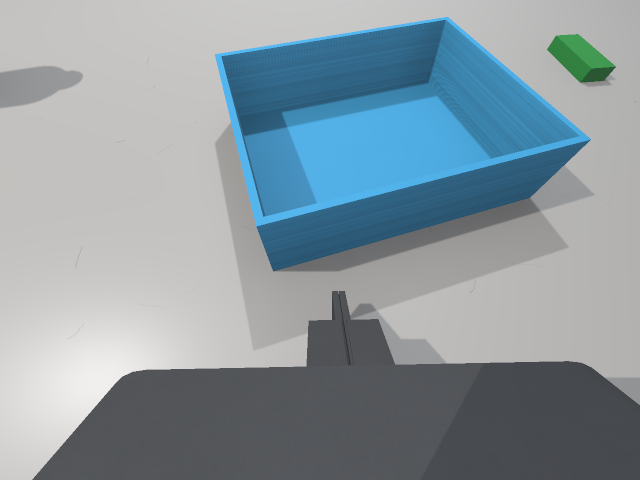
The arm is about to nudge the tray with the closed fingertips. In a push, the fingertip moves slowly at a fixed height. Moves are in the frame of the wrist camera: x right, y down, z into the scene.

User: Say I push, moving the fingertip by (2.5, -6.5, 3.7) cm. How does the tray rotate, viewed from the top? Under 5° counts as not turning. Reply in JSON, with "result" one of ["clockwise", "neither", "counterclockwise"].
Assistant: {"result": "neither"}
